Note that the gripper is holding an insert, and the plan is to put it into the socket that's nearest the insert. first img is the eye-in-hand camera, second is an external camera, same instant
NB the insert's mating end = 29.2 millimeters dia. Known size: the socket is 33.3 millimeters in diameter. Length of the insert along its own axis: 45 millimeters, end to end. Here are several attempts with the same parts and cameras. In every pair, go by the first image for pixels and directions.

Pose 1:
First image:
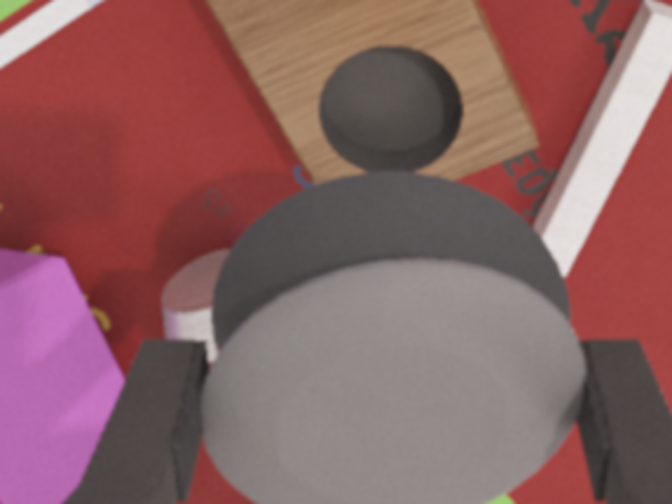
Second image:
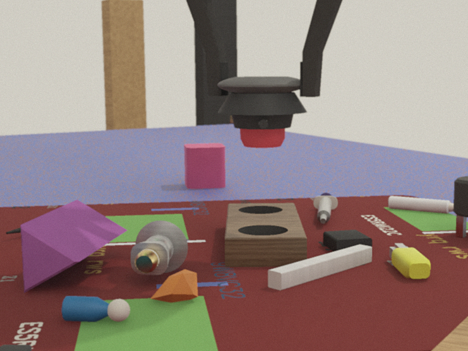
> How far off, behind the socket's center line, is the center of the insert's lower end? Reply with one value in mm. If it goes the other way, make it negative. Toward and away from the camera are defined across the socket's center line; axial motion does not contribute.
0.0

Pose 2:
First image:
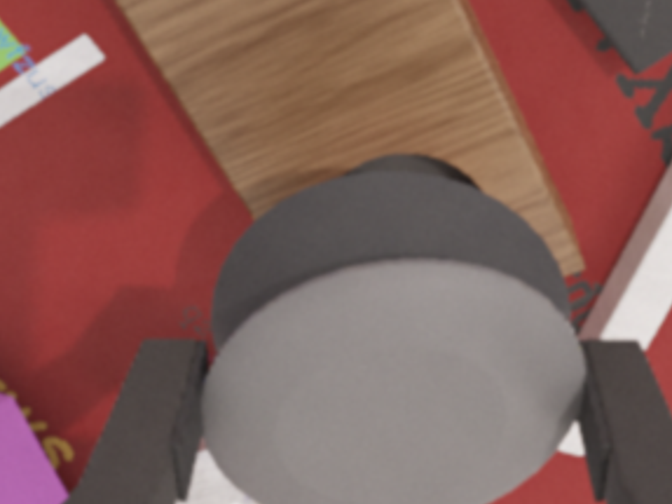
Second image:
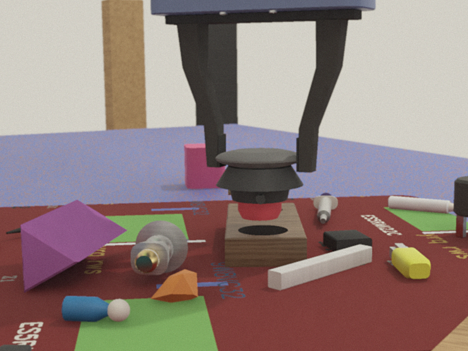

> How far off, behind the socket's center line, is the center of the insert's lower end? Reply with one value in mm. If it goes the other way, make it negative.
-1.2

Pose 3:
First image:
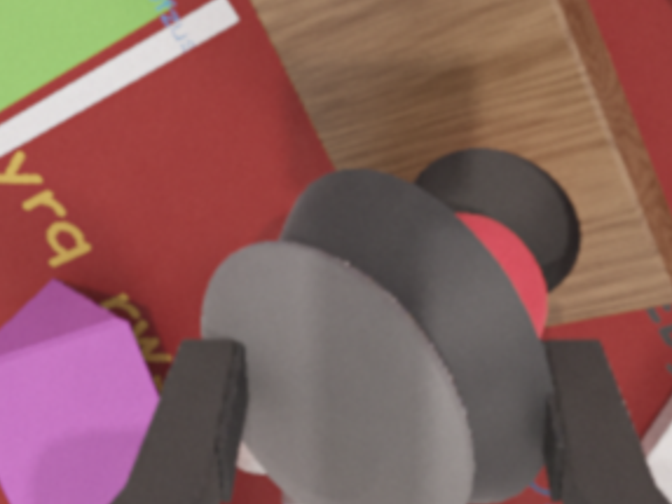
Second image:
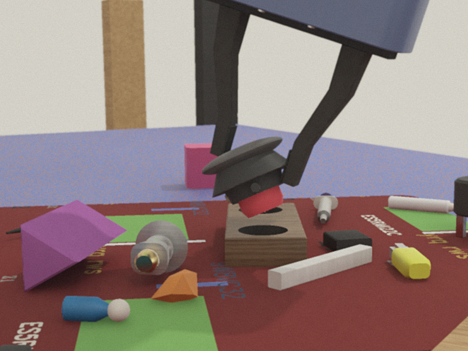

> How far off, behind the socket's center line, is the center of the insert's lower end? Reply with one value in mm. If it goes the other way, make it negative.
1.1
